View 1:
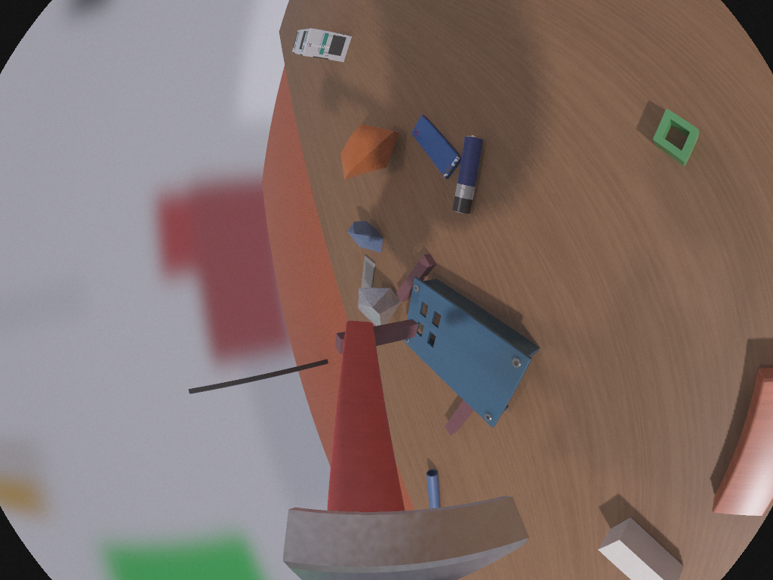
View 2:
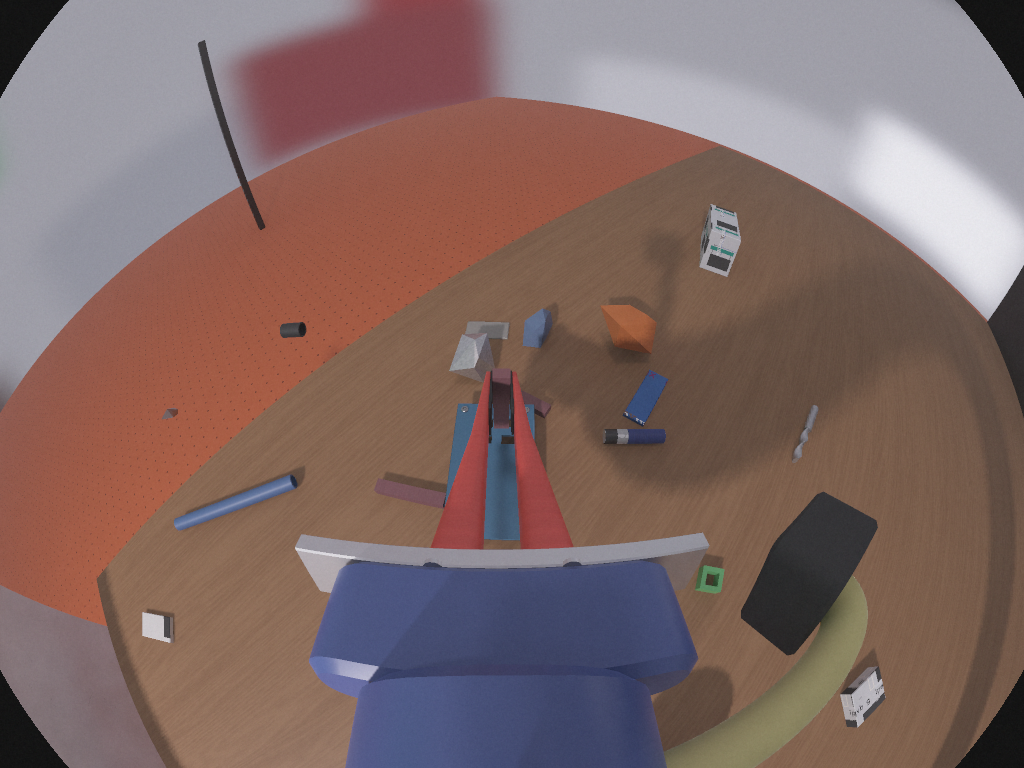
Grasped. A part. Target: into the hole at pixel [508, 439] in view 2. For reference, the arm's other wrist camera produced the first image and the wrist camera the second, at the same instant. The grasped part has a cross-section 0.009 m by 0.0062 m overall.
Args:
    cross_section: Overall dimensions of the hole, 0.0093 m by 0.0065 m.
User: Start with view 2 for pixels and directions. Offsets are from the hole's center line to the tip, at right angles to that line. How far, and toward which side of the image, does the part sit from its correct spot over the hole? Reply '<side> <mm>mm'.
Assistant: left 3.6mm
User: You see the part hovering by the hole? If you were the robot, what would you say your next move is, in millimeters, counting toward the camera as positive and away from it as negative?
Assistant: +3.1 mm
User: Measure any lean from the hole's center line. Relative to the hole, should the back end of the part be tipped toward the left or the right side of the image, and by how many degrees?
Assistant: Toward the left side, 3 degrees
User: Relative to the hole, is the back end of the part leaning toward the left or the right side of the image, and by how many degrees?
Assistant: Toward the right side, 3 degrees
